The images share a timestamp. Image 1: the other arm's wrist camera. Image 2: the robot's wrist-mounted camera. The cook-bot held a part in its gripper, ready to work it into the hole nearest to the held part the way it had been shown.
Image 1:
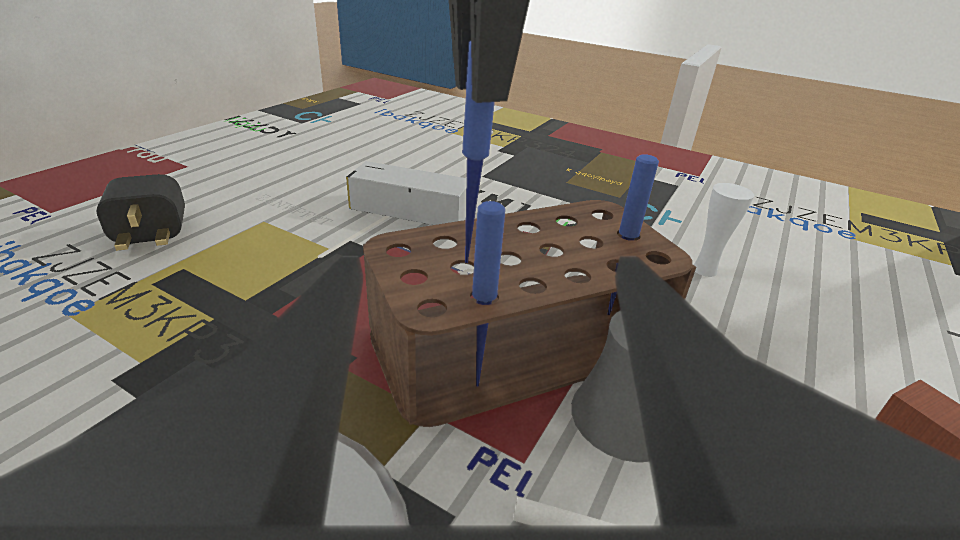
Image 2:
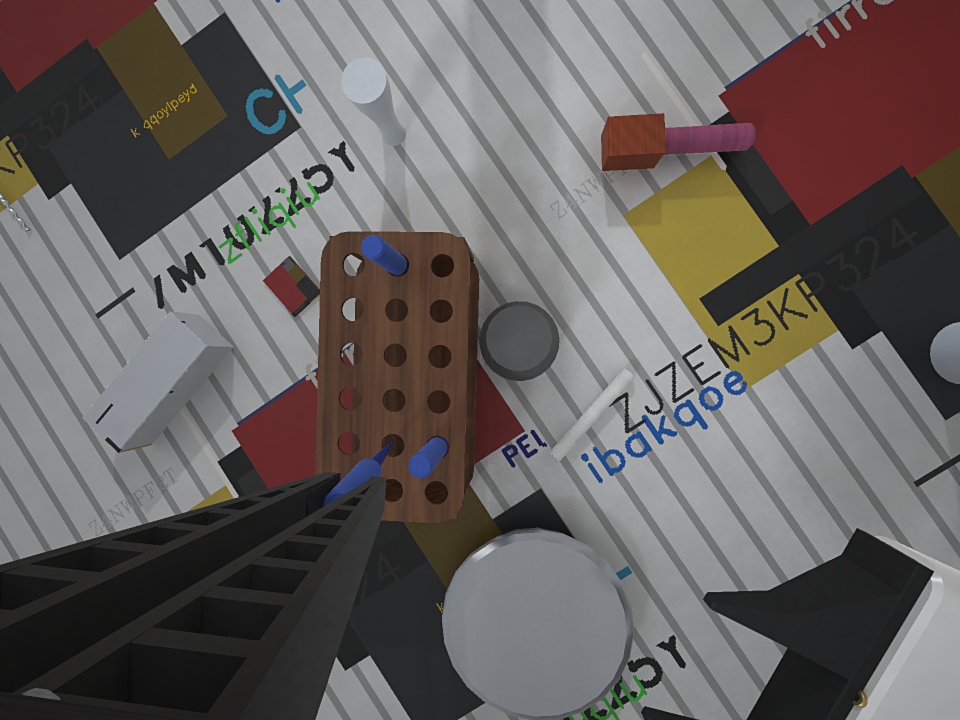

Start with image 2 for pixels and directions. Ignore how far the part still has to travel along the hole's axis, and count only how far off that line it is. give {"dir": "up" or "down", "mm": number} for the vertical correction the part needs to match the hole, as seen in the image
{"dir": "down", "mm": 1.5}
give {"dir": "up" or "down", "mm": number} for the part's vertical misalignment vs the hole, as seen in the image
{"dir": "up", "mm": 1.5}
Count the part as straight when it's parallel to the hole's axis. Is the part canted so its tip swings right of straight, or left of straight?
Left
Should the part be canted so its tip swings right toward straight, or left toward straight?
Right
